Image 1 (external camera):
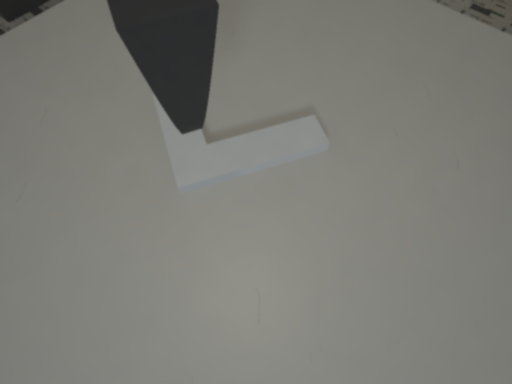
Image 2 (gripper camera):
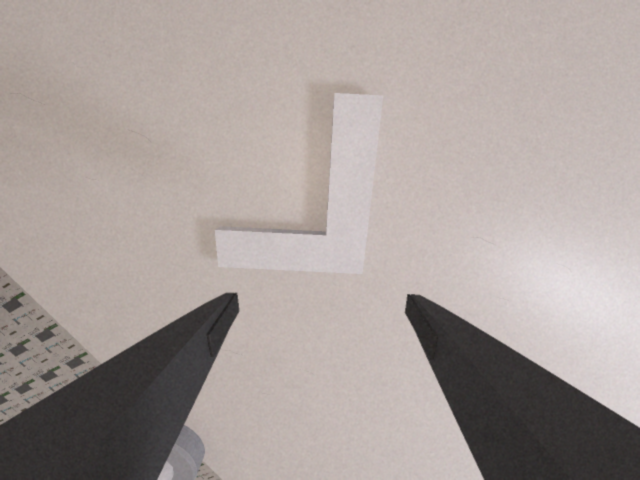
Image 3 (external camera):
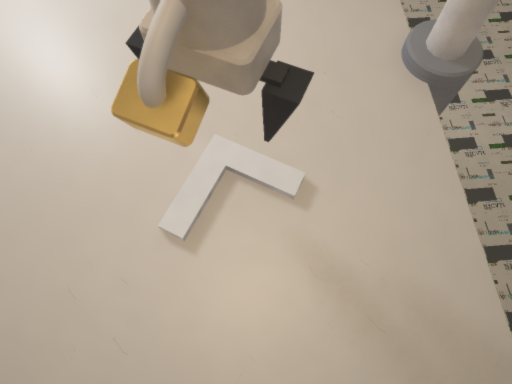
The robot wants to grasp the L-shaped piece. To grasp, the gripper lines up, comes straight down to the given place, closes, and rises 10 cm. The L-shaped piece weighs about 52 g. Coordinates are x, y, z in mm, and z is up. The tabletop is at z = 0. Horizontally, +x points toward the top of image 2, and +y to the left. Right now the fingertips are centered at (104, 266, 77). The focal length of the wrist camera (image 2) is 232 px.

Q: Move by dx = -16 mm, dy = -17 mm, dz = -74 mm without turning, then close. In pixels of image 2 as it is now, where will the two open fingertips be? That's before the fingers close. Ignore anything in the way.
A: (295, 265) and (392, 266)

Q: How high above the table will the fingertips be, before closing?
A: 4 mm

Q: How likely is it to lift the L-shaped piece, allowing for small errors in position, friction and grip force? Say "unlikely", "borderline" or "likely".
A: unlikely

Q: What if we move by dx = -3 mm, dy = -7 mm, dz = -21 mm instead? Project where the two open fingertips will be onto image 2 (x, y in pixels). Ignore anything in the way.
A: (265, 284) and (404, 285)

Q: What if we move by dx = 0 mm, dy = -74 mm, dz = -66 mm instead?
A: (373, 250) and (478, 251)
